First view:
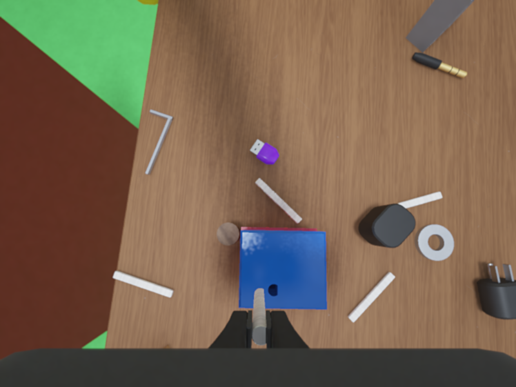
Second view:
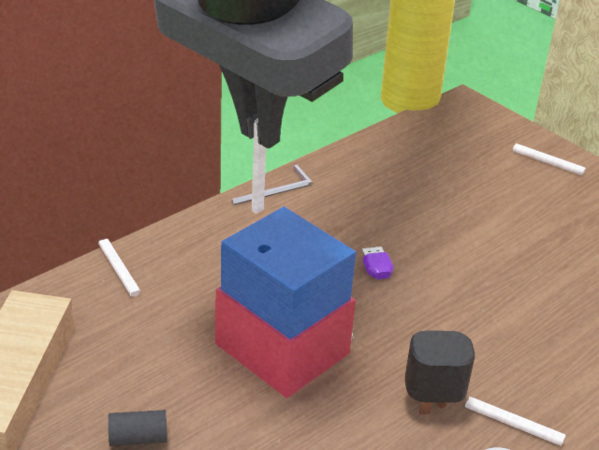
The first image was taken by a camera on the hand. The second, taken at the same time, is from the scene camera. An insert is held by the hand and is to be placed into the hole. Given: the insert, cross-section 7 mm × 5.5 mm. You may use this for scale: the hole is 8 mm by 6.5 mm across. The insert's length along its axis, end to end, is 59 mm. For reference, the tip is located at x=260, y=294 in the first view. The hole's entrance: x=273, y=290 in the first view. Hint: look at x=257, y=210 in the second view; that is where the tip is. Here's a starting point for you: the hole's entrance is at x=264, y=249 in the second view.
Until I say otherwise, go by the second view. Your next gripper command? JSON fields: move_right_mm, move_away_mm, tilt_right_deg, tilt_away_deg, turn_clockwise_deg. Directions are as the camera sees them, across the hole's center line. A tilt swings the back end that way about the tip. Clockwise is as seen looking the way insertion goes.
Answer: {"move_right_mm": 4.9, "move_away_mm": -8.3, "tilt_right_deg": 0, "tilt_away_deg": 0, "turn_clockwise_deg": 1}
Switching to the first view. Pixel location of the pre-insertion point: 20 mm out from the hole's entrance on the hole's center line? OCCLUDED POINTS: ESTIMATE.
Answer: x=275, y=298
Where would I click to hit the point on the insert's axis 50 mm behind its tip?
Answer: x=260, y=326
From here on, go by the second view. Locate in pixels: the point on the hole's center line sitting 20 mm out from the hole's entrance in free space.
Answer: x=265, y=221
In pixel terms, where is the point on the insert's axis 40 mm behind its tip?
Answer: x=259, y=151
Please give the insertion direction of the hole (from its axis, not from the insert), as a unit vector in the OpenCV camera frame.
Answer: [-0.06, 0.79, 0.60]
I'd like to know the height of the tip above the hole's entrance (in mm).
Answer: 21.5 mm
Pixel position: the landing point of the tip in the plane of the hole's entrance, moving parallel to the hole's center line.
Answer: x=256, y=239
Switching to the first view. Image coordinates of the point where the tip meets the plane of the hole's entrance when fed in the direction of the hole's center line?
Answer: x=260, y=286
